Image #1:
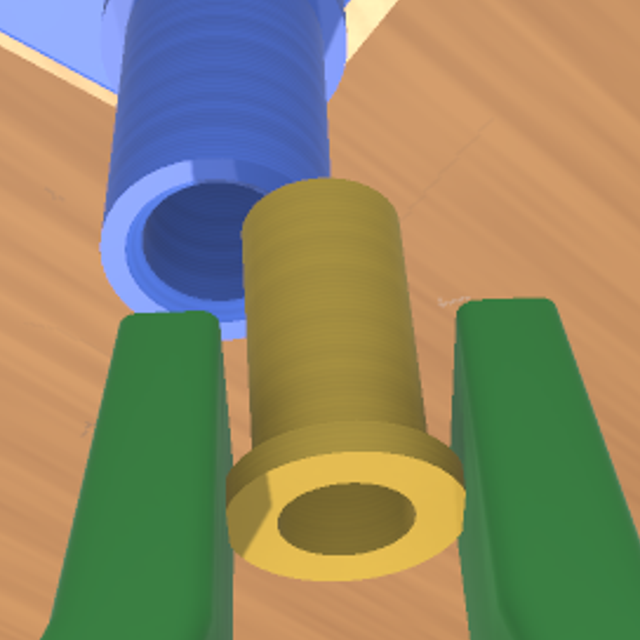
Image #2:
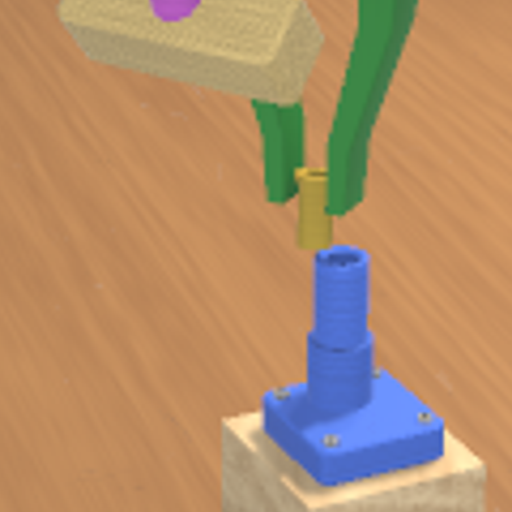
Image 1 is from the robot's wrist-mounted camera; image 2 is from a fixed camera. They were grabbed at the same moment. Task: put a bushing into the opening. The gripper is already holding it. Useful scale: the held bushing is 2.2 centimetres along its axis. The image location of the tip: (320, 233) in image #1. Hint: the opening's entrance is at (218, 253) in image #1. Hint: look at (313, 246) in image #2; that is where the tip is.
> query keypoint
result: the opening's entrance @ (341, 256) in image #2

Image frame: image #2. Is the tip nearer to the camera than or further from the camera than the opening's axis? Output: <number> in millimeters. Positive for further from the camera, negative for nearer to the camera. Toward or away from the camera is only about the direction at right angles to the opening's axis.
-0.8
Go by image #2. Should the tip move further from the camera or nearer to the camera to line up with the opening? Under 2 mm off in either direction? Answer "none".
none
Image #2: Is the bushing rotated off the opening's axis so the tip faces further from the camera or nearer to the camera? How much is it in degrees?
9° nearer
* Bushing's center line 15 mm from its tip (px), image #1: (337, 420)
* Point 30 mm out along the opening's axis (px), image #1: (208, 601)
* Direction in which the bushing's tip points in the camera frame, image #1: [-0.06, -0.78, 0.62]
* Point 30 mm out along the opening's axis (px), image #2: (343, 162)
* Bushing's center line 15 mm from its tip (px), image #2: (316, 196)
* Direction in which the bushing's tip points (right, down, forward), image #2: [-0.08, 0.96, 0.26]
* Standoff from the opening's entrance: 3.7 mm
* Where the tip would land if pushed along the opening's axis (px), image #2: (313, 257)
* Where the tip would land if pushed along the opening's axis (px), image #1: (319, 198)
